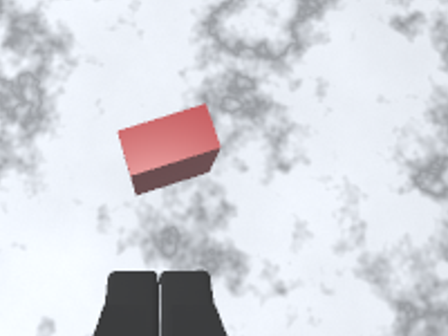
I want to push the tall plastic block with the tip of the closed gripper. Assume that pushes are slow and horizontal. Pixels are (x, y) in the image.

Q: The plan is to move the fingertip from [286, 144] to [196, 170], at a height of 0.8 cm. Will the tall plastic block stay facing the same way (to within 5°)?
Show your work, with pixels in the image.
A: In the image, it goes mostly left.
The center of mass is at [167, 153]. Projected to the push's height, it's at [167, 162].
The push's line passes below the center of mass.
Pushing left, below the center of mass, turns it clockwise.
Answer: No.
